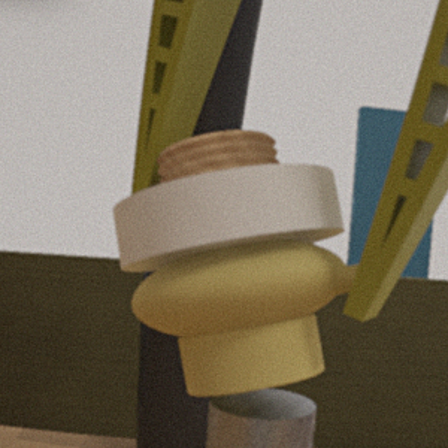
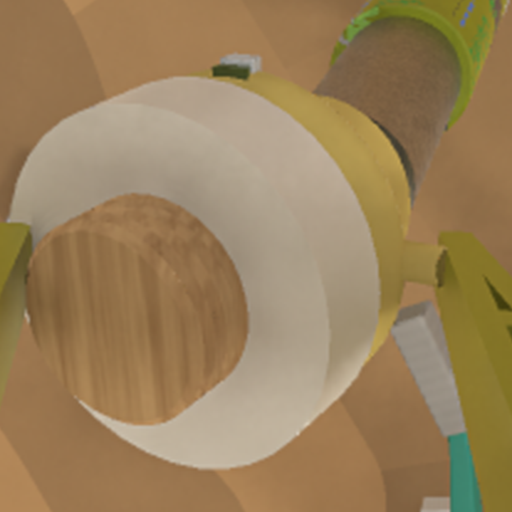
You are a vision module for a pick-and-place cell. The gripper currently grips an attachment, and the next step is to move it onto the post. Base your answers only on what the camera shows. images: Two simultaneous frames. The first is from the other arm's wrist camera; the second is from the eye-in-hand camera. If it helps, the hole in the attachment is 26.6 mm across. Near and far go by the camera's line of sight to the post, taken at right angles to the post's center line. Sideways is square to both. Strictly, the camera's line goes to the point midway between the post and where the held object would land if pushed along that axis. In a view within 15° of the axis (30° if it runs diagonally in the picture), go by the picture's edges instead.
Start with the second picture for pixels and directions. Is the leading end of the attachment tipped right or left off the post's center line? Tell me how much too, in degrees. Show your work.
Leading end at (320, 192)
50 mm back along its center line: (131, 312)
If it were straight, that would be at (232, 339)
The difference has a component of 102.8 px left
At about 7.82 px/mm, that's 102.8 / 7.82 = 13.1 mm
Its tail end leans asin(13.1 / 50) = 15° that way, so its leading end points right
Answer: Right, 15°

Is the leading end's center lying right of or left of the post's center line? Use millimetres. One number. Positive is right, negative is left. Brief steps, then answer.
Leading end at (320, 192), post at (339, 183)
Gap along the axis ≈ 4.6 mm
Pushed straight on, it lands at (326, 181)
Its miss has a component of 12.0 px left
Scale that way ≈ 6.16 px/mm
Offset = 12.0 / 6.16 = 1.9 mm
Answer: -1.9
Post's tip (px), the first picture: (262, 402)
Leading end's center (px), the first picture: (256, 381)
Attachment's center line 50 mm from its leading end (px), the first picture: (219, 170)
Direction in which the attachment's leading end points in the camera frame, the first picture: [0.17, 0.98, -0.05]
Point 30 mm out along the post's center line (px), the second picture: (295, 260)
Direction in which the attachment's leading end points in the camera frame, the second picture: [0.54, -0.40, 0.74]
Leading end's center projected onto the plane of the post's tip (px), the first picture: (255, 400)
